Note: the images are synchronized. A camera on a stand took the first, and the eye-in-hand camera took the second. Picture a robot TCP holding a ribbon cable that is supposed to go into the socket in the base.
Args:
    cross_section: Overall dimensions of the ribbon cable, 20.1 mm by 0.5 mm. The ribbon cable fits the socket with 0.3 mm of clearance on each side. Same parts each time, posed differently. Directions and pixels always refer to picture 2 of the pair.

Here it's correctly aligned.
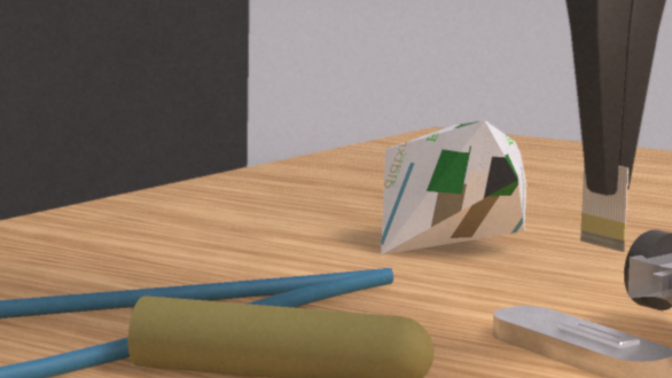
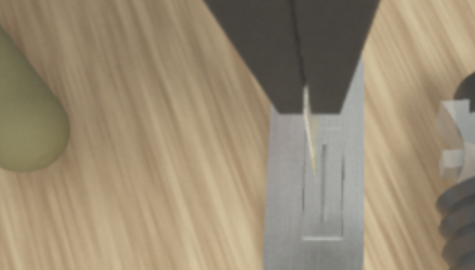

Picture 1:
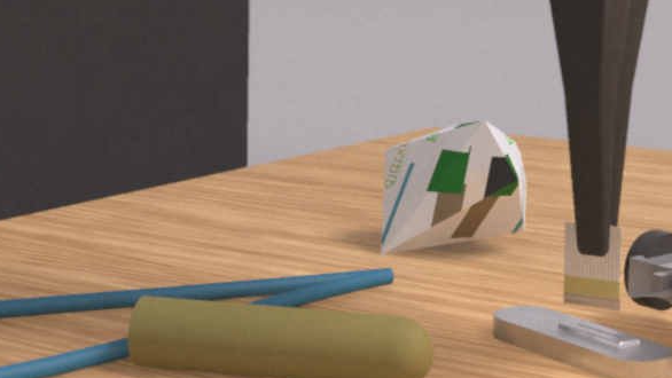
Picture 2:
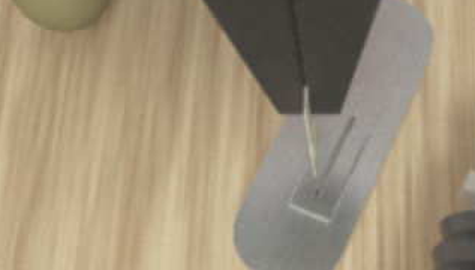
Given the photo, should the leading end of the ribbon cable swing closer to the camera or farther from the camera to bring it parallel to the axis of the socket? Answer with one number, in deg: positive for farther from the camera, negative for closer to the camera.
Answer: 1
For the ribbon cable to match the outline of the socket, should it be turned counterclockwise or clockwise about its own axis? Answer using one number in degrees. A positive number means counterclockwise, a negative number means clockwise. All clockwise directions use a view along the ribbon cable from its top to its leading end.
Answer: -23
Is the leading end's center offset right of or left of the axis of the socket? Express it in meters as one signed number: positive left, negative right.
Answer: 0.0038
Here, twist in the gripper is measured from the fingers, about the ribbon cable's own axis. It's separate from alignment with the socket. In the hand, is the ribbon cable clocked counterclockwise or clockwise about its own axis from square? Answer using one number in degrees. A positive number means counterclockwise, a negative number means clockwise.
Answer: 0
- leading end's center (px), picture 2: (316, 131)

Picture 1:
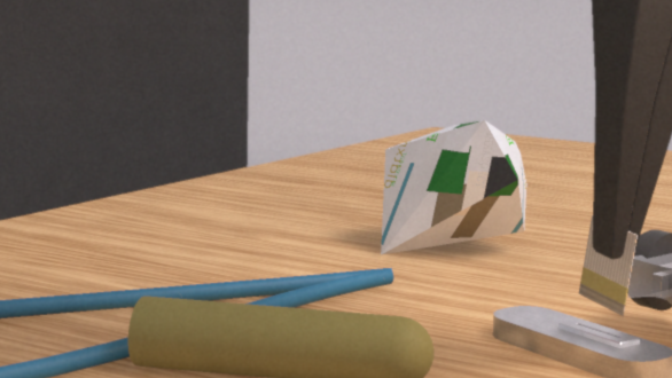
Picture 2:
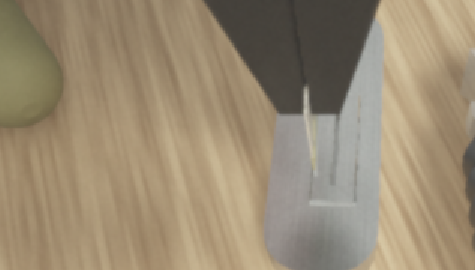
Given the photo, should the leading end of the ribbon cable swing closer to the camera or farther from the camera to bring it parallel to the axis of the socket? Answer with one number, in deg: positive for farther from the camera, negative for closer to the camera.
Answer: -9
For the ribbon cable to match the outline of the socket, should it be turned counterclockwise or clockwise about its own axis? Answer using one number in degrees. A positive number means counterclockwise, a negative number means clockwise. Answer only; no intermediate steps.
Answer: -2
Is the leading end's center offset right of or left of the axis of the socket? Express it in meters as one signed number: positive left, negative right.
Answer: 0.0040
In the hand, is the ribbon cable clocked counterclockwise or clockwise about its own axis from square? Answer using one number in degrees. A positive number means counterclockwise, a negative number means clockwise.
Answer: 0
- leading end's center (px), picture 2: (316, 131)

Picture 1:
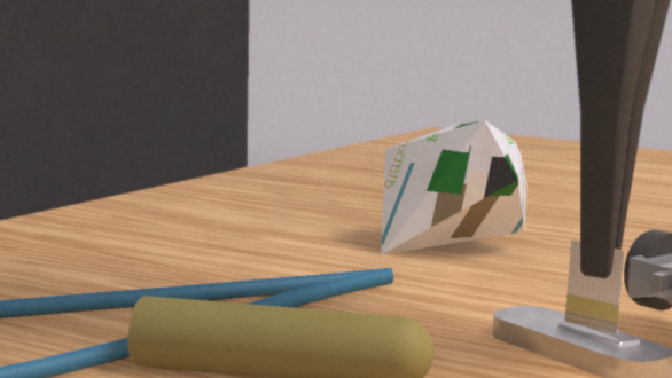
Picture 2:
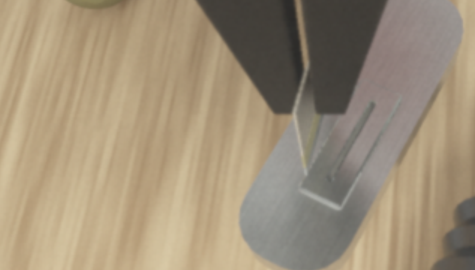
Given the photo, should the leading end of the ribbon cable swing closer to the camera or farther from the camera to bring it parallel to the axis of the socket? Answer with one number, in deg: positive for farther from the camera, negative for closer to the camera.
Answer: -2
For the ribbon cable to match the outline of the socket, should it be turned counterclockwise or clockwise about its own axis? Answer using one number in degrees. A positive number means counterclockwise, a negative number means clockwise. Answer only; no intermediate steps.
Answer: -14
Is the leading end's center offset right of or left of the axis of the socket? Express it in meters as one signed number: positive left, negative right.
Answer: 0.0068
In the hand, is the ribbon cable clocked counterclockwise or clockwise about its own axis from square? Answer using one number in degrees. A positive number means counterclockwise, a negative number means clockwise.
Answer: -13
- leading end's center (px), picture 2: (318, 131)

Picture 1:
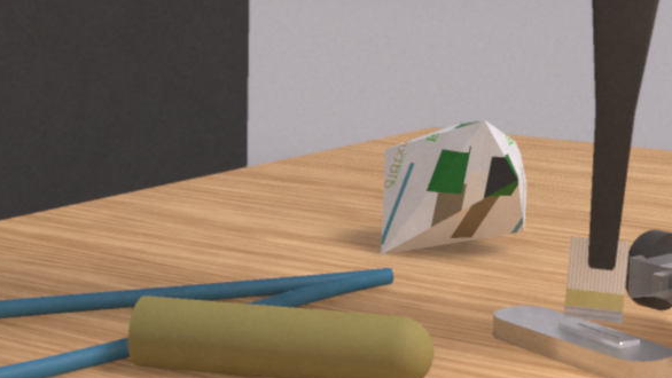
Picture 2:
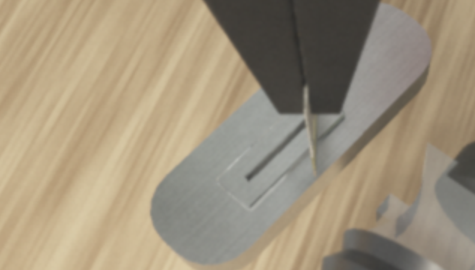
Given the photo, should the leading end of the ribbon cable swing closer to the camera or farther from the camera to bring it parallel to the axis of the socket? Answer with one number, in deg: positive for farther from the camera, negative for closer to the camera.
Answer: -3
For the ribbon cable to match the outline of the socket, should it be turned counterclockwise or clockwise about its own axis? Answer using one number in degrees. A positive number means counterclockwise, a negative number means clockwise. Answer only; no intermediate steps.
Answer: -41
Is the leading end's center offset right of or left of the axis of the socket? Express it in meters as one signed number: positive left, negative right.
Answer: -0.0077
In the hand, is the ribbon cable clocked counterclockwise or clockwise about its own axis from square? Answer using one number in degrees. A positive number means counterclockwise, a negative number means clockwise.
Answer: 0
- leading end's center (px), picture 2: (316, 131)

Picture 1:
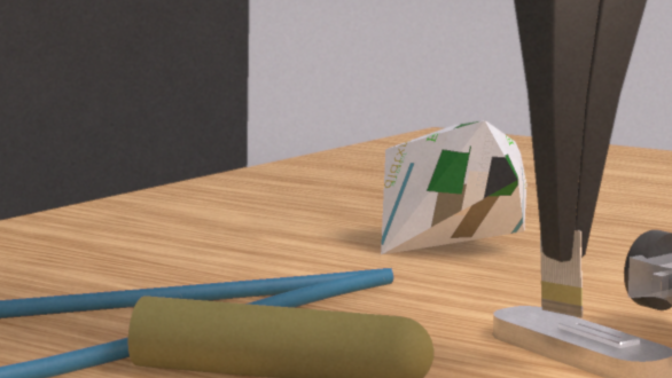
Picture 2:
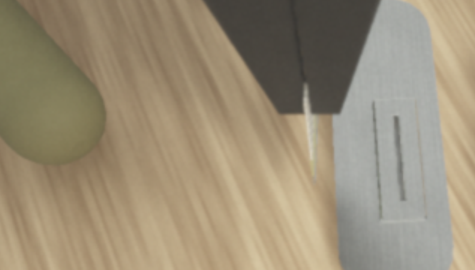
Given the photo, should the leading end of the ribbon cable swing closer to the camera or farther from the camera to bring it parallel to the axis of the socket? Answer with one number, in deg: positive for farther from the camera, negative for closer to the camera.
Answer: 6
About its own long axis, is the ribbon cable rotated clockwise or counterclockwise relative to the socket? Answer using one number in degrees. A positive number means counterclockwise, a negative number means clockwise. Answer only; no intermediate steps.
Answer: -3
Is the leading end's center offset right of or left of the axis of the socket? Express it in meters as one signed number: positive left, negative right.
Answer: 0.0179
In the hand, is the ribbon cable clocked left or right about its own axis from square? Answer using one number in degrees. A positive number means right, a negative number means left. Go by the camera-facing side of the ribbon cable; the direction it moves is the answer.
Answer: 0
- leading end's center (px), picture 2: (316, 143)
